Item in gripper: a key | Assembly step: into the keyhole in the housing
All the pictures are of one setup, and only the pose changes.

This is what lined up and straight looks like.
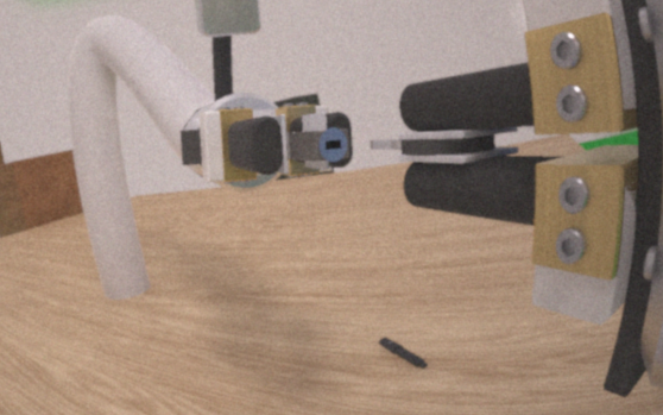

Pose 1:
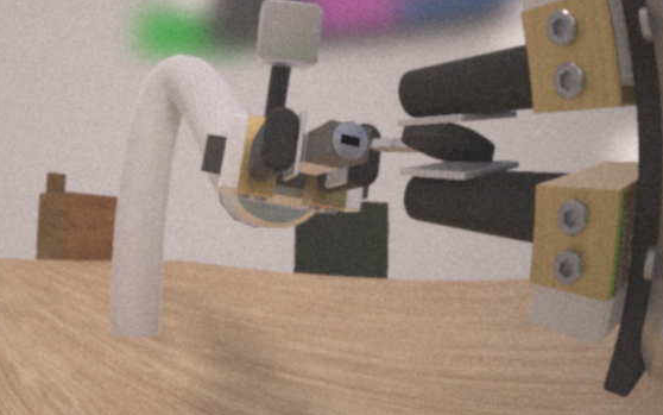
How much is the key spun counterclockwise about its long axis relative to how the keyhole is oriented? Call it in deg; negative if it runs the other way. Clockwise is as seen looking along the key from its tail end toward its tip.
-8

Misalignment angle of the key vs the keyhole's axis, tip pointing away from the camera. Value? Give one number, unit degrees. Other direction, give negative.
-6

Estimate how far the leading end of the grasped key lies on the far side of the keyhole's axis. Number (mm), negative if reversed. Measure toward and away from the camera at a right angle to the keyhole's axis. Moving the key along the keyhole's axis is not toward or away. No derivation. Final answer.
6.4

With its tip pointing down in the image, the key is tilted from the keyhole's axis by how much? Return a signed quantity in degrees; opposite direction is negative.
-11

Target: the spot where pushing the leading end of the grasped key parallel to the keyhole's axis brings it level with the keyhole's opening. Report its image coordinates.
[370, 145]

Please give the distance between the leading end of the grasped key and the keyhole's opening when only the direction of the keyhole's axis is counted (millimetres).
1.3 mm

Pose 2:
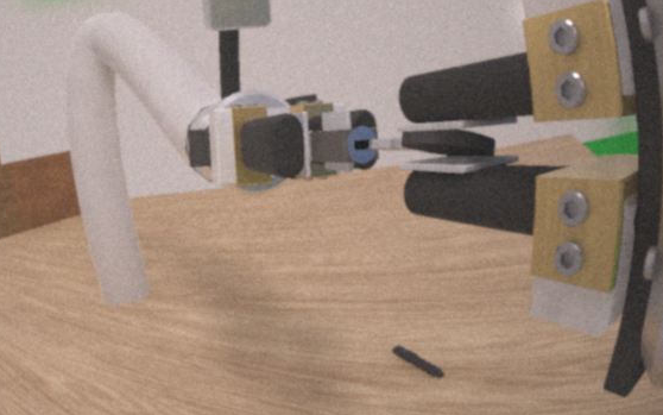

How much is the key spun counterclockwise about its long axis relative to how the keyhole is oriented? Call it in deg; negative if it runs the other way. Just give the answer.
-13

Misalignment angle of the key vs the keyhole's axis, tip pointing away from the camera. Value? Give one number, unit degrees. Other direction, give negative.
0

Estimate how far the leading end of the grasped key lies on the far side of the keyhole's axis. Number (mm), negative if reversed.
-1.2

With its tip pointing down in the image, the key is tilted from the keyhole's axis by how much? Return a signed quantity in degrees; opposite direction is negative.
0

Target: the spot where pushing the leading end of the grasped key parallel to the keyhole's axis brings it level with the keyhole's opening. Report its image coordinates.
[359, 144]

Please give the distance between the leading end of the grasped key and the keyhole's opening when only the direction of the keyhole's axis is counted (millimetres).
6.6 mm

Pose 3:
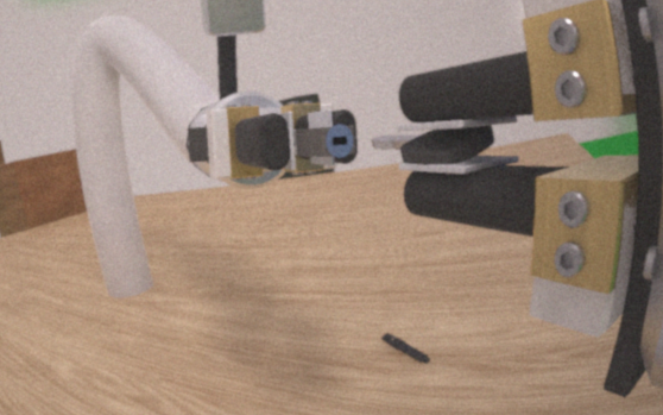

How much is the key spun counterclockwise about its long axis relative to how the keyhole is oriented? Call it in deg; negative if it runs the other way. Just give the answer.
16

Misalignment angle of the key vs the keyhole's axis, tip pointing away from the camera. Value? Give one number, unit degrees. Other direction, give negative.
2

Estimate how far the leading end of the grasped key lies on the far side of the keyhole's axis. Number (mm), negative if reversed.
-3.7

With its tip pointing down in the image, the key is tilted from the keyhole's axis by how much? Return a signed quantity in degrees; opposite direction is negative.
-1

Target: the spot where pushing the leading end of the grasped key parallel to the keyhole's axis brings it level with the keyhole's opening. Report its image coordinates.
[331, 142]

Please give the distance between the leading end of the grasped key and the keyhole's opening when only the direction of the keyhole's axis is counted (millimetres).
25.8 mm

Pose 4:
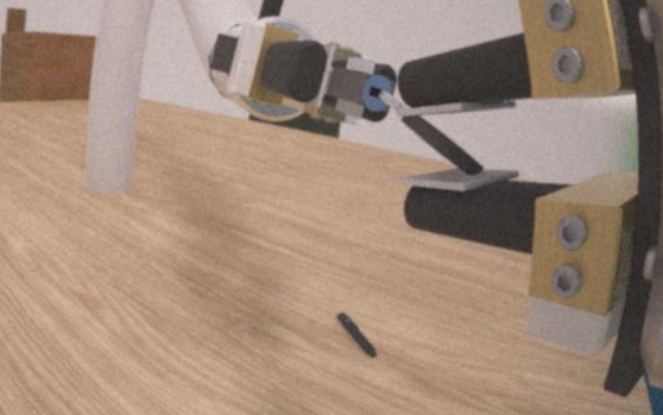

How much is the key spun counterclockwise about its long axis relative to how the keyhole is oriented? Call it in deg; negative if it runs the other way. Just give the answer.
-13

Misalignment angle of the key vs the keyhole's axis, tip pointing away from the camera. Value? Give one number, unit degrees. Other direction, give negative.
1

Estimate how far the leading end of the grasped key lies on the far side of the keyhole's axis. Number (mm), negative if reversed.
-4.5

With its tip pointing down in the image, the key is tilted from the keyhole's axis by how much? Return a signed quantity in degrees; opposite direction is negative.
-15

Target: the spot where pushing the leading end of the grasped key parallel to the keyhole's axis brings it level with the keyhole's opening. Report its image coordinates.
[367, 90]

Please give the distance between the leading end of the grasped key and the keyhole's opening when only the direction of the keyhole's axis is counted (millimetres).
8.9 mm

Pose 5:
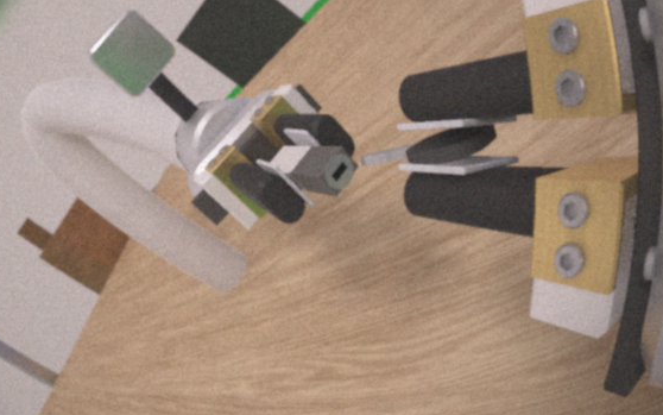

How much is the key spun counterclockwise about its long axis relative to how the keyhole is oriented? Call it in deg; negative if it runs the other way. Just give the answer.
-29

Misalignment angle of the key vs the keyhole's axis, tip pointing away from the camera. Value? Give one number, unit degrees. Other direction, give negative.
-10

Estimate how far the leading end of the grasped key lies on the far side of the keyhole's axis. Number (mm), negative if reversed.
-4.5

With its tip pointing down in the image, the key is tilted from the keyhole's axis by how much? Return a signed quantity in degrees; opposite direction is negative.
10

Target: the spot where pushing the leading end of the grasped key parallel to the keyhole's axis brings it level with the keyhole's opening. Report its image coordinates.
[330, 158]

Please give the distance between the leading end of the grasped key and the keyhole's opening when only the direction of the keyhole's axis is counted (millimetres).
19.2 mm

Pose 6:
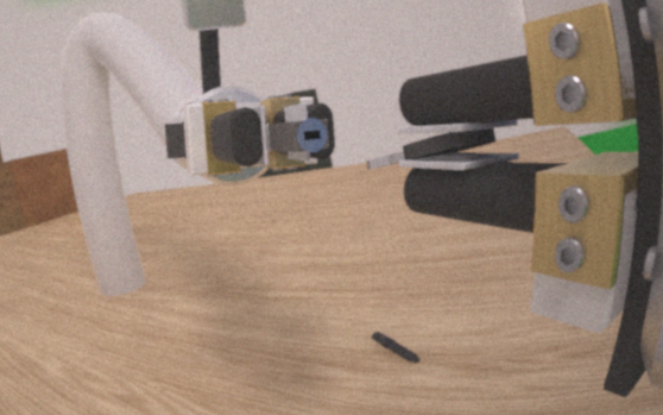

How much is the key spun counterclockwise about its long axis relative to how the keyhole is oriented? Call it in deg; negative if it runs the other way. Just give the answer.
-1

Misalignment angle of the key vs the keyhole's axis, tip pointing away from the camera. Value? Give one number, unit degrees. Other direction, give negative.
-4

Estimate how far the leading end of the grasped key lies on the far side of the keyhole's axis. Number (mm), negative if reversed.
6.3

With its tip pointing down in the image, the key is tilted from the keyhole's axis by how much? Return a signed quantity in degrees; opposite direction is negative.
12

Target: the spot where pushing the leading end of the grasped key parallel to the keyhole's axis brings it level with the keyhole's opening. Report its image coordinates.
[326, 162]

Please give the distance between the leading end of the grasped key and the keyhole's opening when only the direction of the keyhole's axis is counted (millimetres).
25.7 mm

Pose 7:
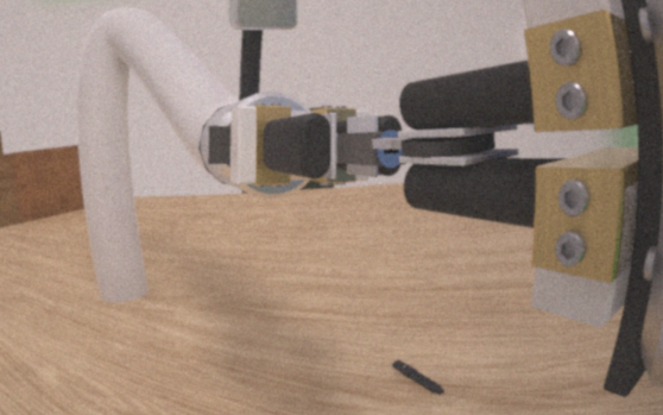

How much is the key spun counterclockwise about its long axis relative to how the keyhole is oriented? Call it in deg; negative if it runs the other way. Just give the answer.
7

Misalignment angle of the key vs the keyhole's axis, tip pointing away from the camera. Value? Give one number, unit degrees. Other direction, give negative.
0

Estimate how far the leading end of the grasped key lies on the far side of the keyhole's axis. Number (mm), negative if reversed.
-8.9

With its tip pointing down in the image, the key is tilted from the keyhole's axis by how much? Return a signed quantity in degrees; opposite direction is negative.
0

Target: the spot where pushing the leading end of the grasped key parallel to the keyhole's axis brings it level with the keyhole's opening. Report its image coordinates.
[370, 143]

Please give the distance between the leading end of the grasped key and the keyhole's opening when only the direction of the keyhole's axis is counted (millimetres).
1.0 mm
